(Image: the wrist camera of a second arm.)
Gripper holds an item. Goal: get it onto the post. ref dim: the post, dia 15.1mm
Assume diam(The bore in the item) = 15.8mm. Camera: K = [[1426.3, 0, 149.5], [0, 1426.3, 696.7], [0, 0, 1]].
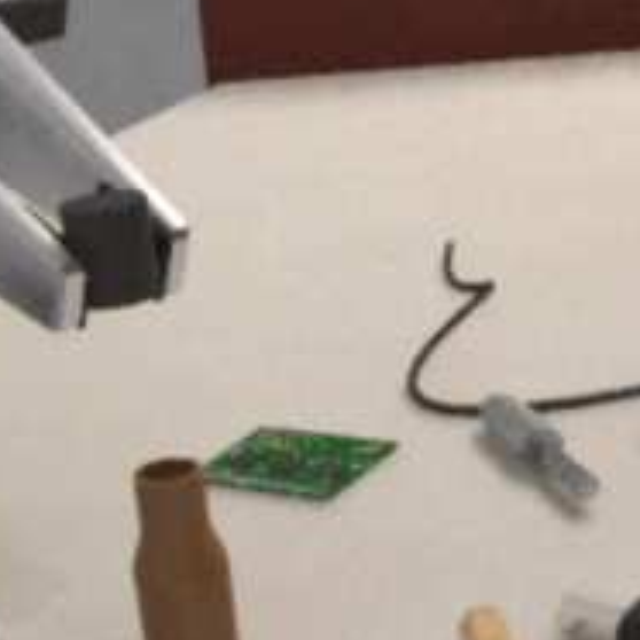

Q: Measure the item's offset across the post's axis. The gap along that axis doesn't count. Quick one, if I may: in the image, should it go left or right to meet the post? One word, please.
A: right
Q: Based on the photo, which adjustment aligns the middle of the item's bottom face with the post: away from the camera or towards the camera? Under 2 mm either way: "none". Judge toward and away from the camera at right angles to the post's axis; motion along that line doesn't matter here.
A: Towards
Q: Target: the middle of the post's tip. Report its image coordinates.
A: (167, 470)
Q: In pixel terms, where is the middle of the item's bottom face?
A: (117, 297)
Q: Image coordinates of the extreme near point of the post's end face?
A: (169, 483)
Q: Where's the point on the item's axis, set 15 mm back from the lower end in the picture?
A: (106, 226)
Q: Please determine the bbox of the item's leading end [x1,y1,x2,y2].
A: [74, 284, 160, 311]
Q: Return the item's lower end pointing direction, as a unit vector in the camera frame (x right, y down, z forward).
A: [0.14, 0.85, 0.51]
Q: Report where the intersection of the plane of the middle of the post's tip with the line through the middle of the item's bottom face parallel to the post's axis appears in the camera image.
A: (137, 431)
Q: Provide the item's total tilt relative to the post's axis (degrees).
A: 0
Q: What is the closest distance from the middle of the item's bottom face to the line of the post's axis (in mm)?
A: 26.6
